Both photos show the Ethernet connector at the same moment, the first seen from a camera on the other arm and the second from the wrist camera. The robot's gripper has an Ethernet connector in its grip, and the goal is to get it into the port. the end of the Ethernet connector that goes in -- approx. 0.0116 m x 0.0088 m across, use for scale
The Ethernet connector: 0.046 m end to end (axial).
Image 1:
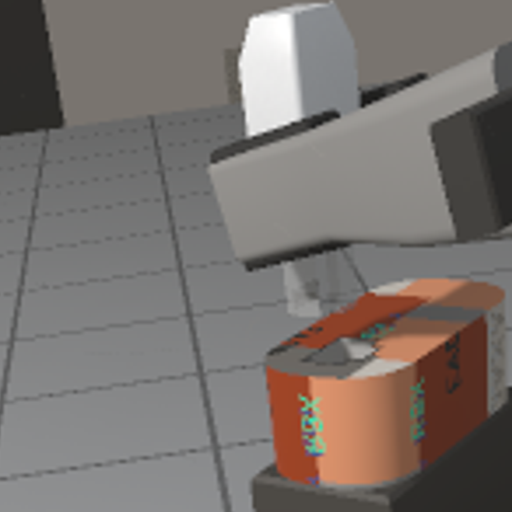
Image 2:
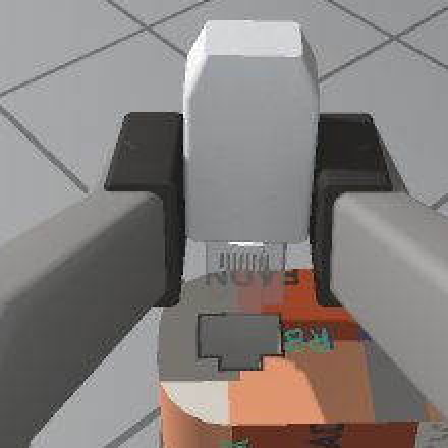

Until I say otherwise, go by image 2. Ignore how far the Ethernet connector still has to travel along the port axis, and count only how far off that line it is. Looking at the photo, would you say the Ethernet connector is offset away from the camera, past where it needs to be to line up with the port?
Yes
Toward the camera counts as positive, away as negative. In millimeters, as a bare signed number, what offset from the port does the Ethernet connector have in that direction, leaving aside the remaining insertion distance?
-3.3
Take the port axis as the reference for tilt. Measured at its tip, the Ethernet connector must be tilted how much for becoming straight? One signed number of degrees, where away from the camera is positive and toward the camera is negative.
+2°
